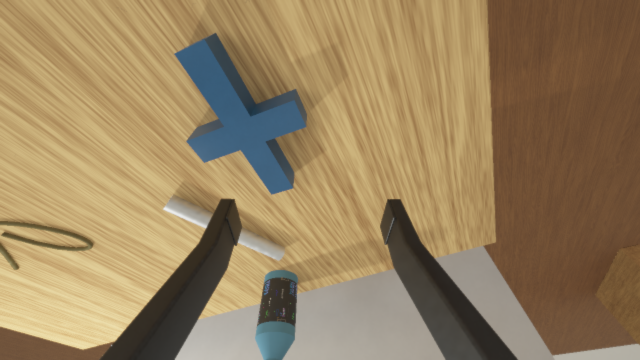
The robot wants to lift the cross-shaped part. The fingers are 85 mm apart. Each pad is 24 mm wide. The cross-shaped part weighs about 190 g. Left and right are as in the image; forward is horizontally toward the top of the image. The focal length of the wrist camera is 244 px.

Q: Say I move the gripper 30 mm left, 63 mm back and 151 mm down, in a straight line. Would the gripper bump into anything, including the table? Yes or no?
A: Yes
